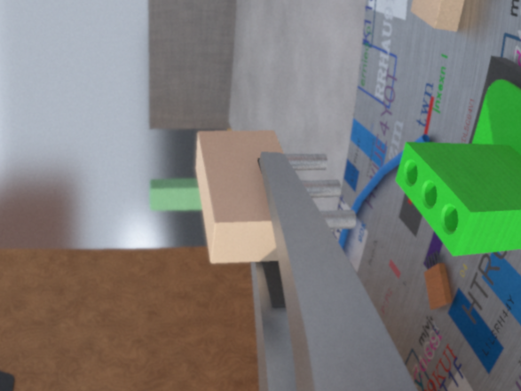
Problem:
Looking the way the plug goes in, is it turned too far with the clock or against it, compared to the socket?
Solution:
With it

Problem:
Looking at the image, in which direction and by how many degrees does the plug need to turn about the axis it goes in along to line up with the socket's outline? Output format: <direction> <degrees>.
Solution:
counterclockwise 7

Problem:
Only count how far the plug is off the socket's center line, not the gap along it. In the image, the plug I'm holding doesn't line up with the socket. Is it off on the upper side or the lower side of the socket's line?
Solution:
upper

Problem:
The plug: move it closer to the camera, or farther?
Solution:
Closer
